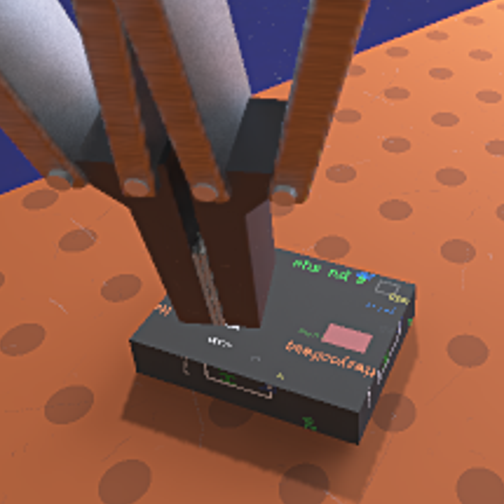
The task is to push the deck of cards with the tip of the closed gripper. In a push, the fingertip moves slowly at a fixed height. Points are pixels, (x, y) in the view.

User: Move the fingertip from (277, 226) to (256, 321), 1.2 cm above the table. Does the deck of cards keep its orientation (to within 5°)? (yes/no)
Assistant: no
